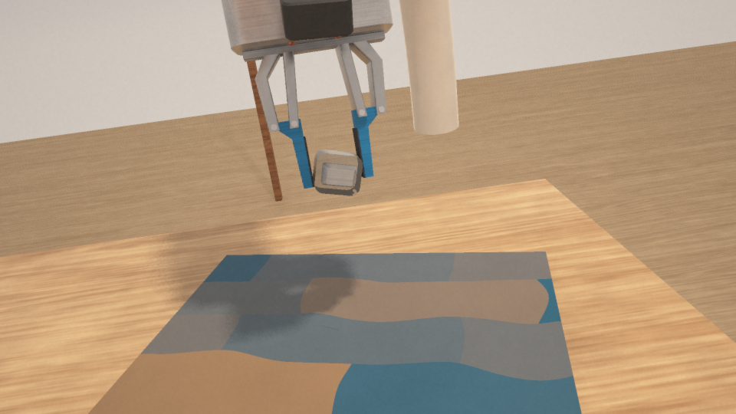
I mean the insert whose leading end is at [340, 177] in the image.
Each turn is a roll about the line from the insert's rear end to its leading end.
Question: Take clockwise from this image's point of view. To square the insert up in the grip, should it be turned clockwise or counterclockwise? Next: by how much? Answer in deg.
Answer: Counterclockwise, 16 degrees
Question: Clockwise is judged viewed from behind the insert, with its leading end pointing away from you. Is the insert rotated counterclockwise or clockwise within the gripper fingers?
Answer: Counterclockwise
